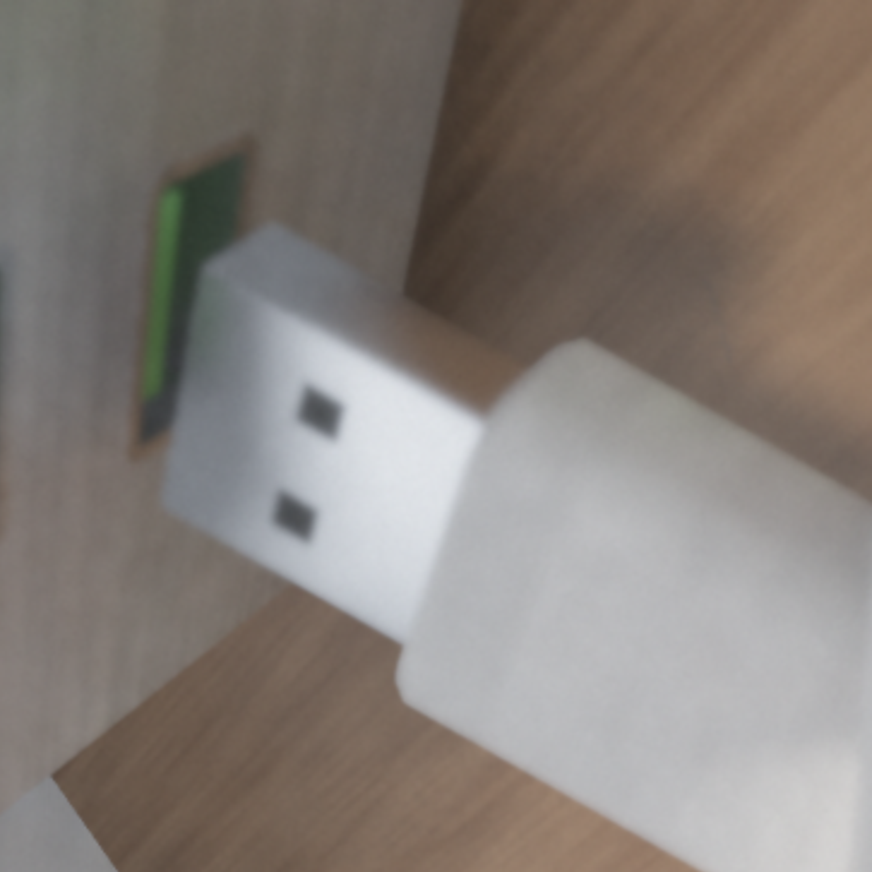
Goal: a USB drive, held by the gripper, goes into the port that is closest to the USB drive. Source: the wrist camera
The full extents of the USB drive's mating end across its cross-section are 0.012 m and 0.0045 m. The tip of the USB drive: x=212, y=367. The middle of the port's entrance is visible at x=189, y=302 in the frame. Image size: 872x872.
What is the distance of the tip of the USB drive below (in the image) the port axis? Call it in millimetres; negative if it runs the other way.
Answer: +2
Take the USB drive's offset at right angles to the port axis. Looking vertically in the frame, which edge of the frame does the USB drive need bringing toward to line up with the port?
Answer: The top edge
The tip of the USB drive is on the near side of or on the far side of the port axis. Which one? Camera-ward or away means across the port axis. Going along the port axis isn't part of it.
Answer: Near side
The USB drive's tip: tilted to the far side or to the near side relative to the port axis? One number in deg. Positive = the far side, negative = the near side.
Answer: -4
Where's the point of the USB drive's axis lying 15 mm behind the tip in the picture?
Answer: x=547, y=558
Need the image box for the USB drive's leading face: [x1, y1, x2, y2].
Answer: [156, 217, 271, 507]
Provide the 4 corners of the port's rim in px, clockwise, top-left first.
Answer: x=161, y=185, x=246, y=146, x=213, y=401, x=136, y=450
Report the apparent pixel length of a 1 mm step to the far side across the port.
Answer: 12.8
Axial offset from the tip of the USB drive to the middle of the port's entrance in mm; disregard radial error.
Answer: 3 mm
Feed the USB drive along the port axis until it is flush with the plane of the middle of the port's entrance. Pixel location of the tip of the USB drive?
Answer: x=144, y=328
